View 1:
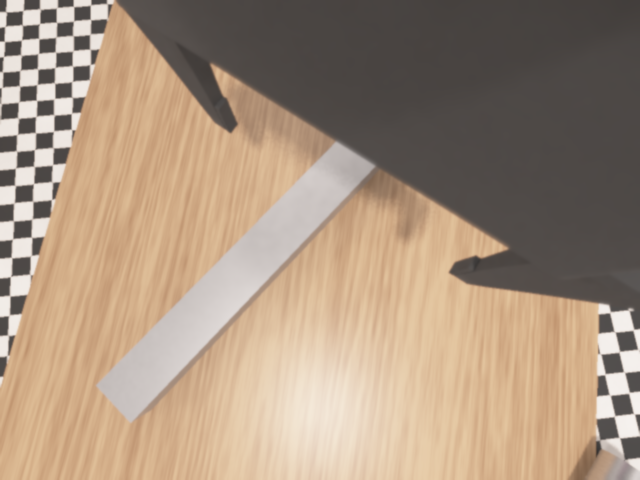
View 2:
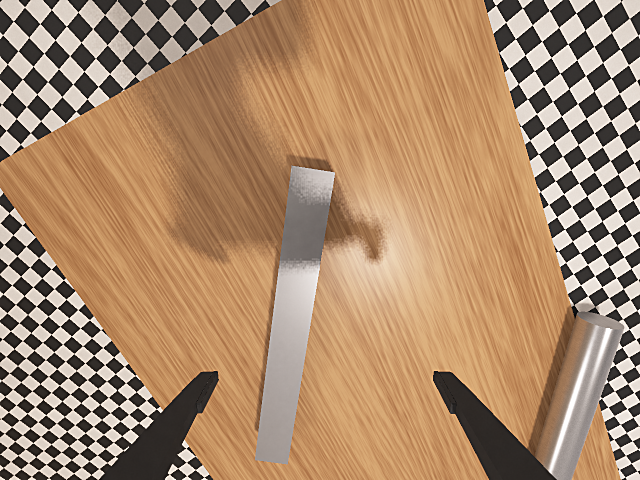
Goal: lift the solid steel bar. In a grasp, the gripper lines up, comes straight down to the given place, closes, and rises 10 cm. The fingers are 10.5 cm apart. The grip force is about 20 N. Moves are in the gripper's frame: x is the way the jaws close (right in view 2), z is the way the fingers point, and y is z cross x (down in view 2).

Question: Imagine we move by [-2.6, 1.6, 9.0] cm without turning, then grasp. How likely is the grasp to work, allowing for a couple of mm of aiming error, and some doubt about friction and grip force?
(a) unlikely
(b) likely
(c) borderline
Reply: c

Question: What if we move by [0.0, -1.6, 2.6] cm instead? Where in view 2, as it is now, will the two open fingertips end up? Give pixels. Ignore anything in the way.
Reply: [232, 320] and [418, 319]
